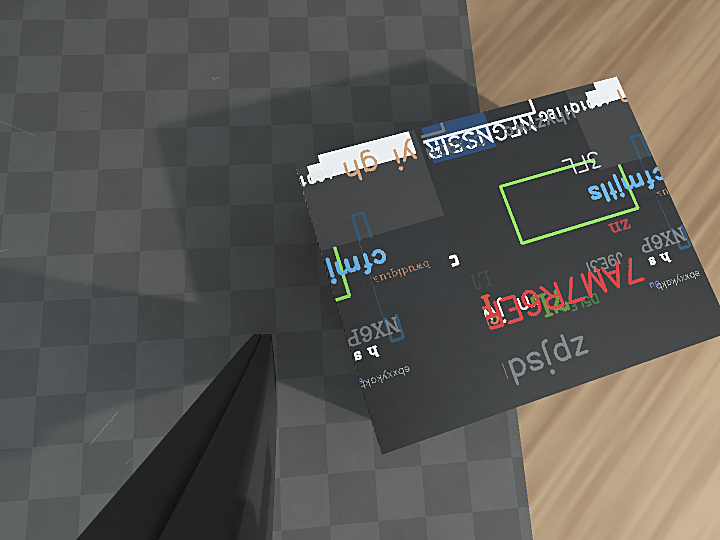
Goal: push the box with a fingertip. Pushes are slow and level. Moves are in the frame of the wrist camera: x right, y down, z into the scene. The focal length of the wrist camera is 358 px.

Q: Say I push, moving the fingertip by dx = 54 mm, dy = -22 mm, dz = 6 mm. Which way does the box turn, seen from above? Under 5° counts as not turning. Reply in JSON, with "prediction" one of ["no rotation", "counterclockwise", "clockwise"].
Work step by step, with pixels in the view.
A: The push goes from [265, 353] to [428, 284].
In the view, it goes mostly right.
The center of mass is at [486, 258]. Projected to the push's height, it's at [476, 262].
The push's line passes through the center of mass.
Pushing right, through the center of mass, slides it with almost no turn.
Answer: {"prediction": "no rotation"}

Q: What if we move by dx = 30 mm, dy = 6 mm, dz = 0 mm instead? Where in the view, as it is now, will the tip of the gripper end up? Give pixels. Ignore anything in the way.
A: [359, 373]

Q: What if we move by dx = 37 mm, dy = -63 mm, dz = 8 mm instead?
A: [380, 163]

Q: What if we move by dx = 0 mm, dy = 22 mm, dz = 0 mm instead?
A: [265, 422]
